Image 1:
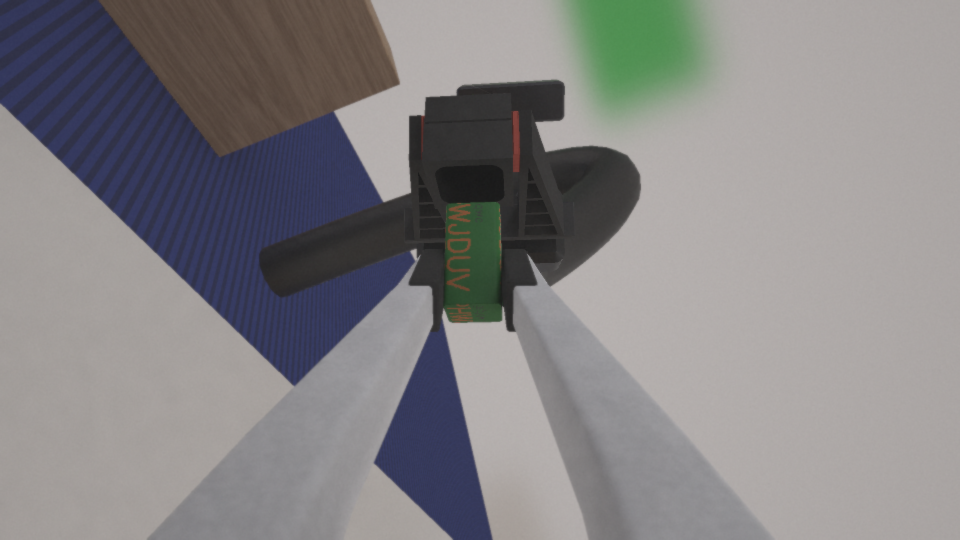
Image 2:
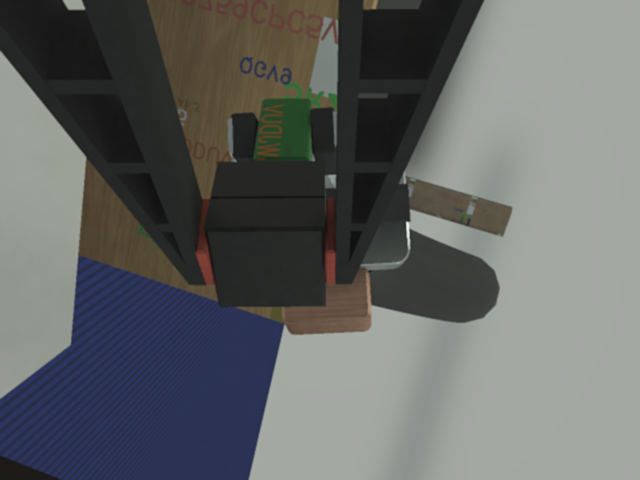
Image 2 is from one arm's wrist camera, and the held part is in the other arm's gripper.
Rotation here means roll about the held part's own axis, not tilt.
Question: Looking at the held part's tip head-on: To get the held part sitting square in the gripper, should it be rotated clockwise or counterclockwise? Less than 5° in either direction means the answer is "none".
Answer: none
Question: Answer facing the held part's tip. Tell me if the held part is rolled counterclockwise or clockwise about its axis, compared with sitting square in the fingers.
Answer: Clockwise
